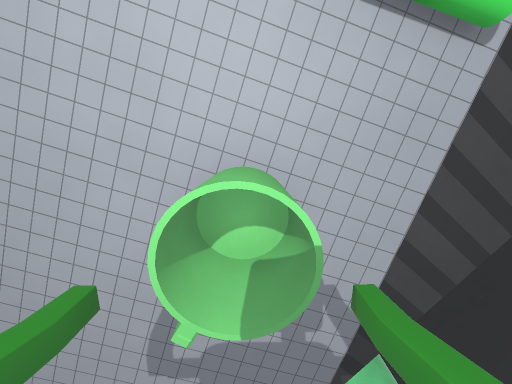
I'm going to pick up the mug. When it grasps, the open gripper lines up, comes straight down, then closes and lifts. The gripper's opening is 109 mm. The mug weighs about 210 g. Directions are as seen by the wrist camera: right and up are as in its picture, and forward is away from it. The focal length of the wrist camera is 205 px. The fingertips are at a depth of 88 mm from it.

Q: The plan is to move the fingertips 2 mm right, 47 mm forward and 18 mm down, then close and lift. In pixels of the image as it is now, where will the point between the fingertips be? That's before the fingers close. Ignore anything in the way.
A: (240, 288)

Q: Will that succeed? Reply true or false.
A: true
